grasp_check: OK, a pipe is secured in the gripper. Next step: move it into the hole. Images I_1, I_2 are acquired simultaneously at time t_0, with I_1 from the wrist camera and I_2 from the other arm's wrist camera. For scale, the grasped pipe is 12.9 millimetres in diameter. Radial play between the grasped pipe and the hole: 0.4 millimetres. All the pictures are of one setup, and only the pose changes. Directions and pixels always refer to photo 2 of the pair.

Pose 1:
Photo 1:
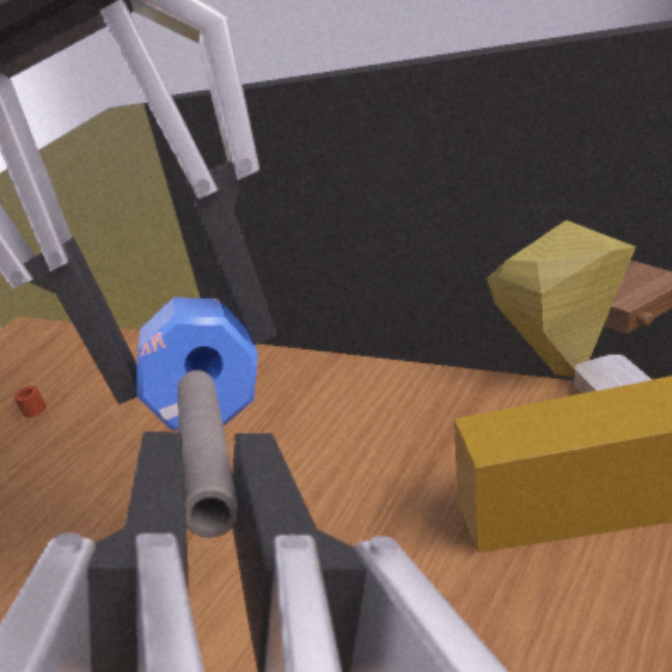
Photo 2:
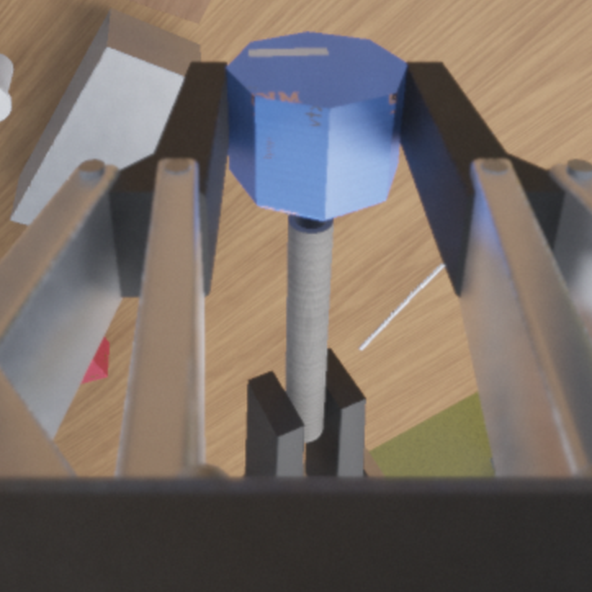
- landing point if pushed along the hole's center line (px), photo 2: (312, 175)

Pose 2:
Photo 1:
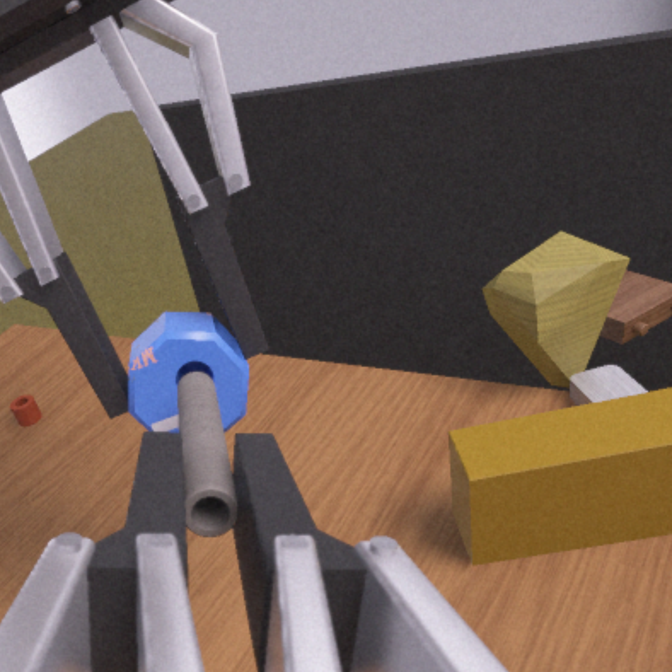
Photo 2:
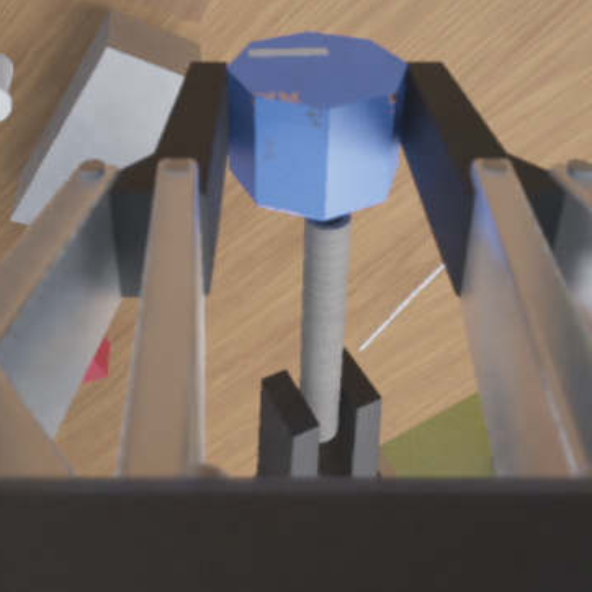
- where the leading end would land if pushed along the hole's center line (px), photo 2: (329, 180)

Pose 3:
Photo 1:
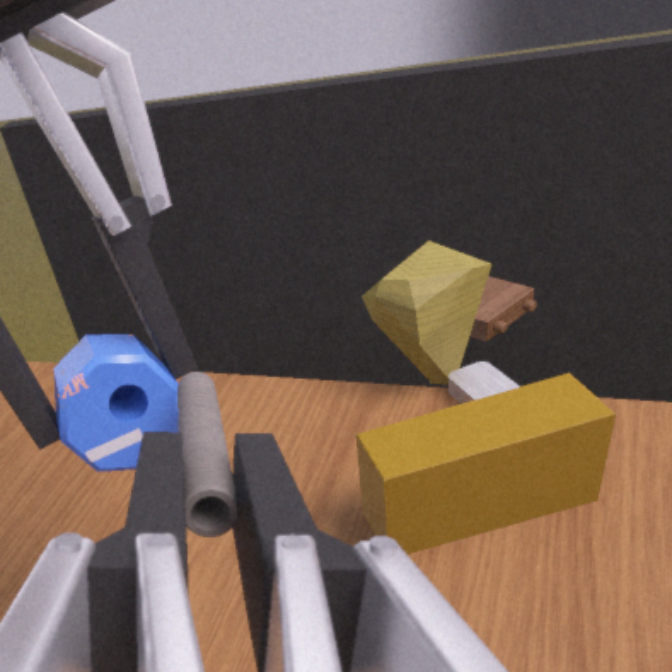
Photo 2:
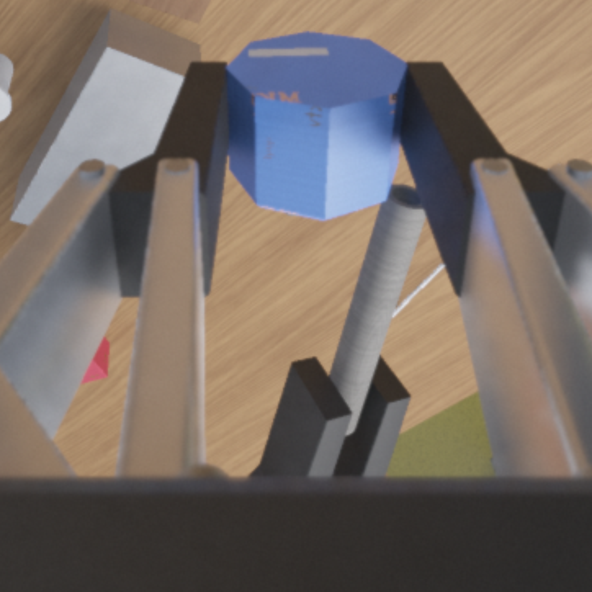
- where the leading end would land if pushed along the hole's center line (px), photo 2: (410, 172)

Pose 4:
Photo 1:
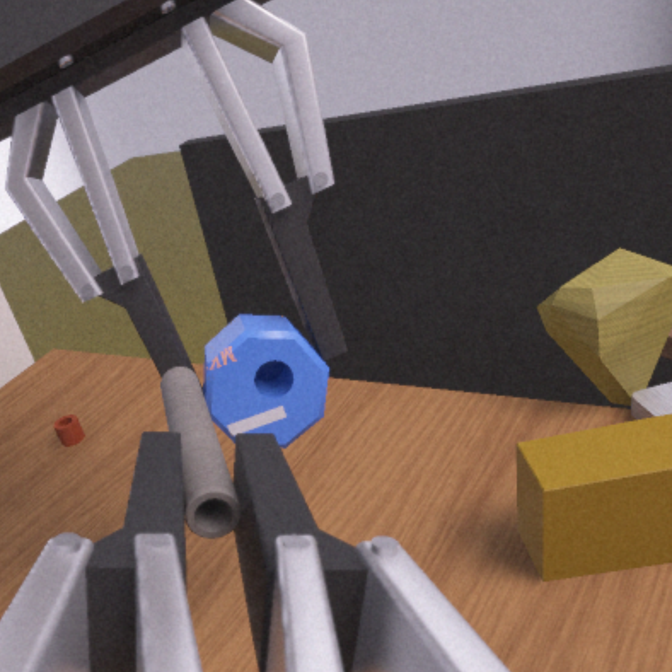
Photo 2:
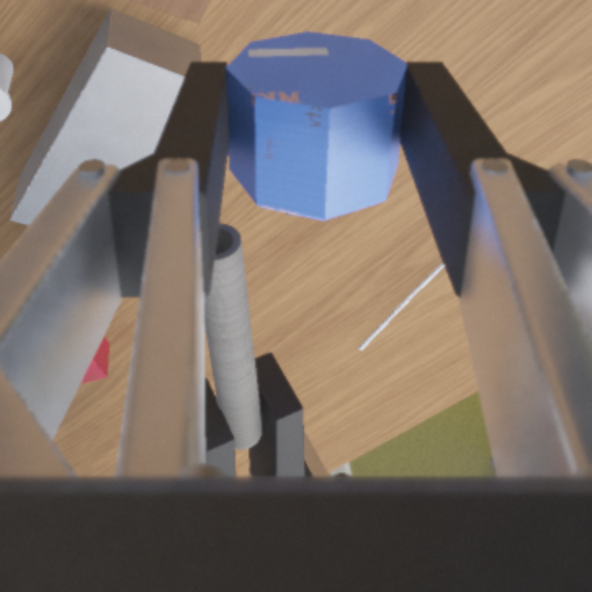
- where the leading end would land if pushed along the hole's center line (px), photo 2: (214, 212)

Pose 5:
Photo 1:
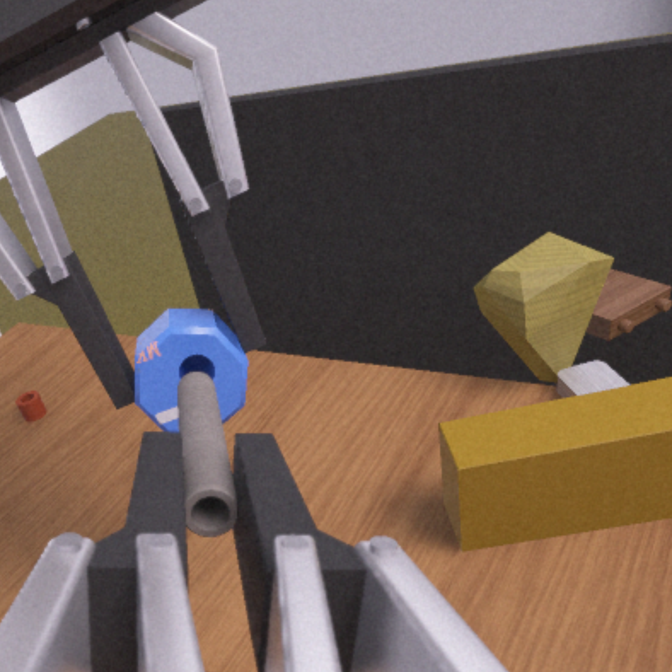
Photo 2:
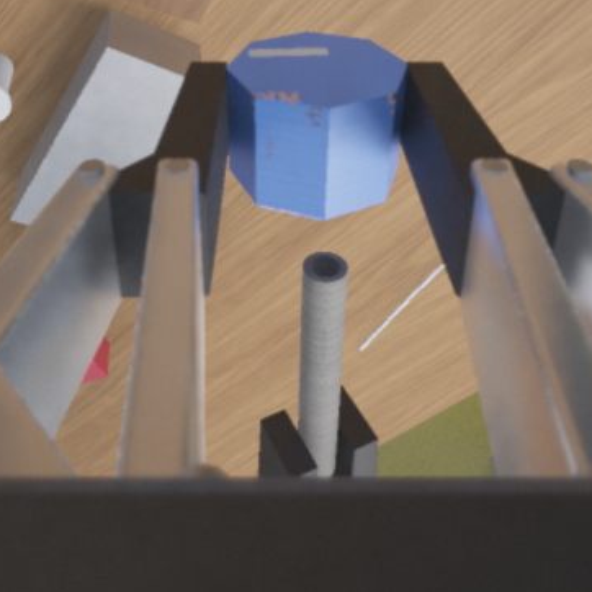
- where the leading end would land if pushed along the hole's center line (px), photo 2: (329, 186)
